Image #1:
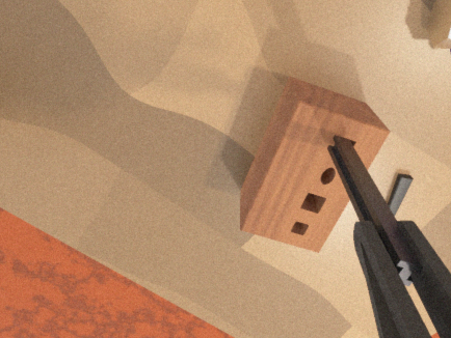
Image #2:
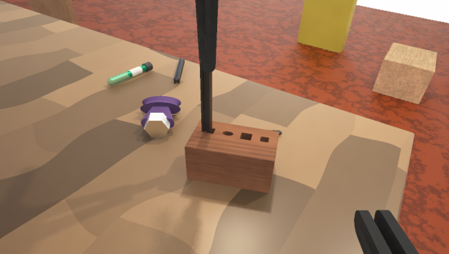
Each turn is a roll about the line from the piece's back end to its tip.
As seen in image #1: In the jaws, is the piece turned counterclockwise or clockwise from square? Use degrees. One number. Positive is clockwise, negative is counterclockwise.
23

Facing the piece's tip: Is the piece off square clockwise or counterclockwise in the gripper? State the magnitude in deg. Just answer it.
23 deg counterclockwise
